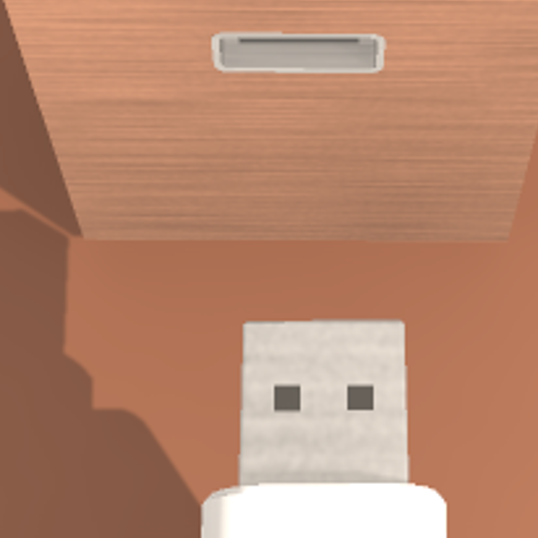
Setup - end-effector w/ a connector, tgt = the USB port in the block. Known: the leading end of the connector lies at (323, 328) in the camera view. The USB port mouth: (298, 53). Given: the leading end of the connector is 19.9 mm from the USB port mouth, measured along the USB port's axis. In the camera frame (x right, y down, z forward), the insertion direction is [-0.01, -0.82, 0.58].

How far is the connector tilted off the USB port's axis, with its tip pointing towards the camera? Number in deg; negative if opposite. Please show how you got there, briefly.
Tip at (323, 328)
10 mm back along its center line: (323, 466)
If it were straight, that would be at (322, 464)
The difference has a component of 2.3 px away from the camera
At about 3.73 px/mm, that's 2.3 / 3.73 = 0.6 mm
Its back end leans asin(0.6 / 10) = 3° that way, so its tip points towards the camera
So: +3
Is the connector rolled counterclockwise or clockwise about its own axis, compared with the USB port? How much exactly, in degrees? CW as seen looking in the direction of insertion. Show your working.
Across its tip, its midline runs from (244, 328) to (402, 327)
Matched to the USB port, that would run from (244, 328) to (402, 327)
So it's rolled about 0°
So: 0°
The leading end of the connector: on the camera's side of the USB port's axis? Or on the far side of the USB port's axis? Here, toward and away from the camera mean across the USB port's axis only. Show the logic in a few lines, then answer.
Tip at (323, 328), USB port at (298, 53)
Gap along the axis ≈ 19.9 mm
Pushed straight in, it lands at (326, 94)
Its miss has a component of 40.9 px away from the camera
Scale that way ≈ 5.95 px/mm
Offset = 40.9 / 5.95 = 6.9 mm
So: far side
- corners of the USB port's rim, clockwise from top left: (218, 36), (377, 37), (375, 69), (221, 67)
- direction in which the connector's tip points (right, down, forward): [-0.02, -0.85, 0.53]
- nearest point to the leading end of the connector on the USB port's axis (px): (292, 294)
